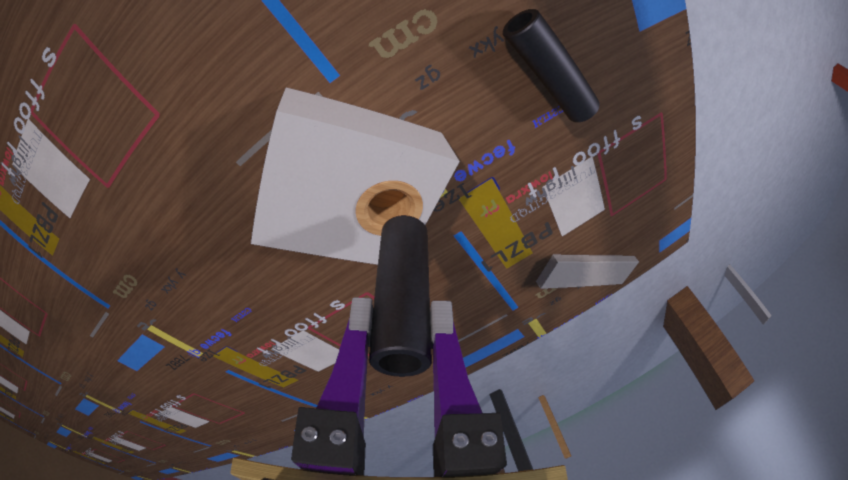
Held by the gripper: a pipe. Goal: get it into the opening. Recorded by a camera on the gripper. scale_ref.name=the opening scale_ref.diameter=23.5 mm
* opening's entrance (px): (389, 210)
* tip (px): (404, 233)
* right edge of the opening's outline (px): (411, 204)
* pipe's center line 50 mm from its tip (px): (401, 315)
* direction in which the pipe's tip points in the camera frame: [-0.04, -0.66, 0.75]
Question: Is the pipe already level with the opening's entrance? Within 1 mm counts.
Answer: no
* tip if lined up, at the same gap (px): (394, 230)
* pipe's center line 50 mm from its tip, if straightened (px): (428, 313)
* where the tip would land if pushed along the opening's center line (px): (398, 213)
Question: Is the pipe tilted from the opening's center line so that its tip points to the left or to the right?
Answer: right
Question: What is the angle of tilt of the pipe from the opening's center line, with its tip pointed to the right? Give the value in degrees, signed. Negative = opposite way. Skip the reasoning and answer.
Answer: 12
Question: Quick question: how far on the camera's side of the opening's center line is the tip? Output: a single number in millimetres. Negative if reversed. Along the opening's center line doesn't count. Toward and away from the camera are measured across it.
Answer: -3.7
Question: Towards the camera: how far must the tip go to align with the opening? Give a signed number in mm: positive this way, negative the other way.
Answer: 3.7
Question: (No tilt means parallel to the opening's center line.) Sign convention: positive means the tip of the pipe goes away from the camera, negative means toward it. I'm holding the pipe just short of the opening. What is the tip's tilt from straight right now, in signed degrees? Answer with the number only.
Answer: 2
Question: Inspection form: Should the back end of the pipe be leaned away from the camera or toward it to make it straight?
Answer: The back end should be leaned 2° away from the camera.
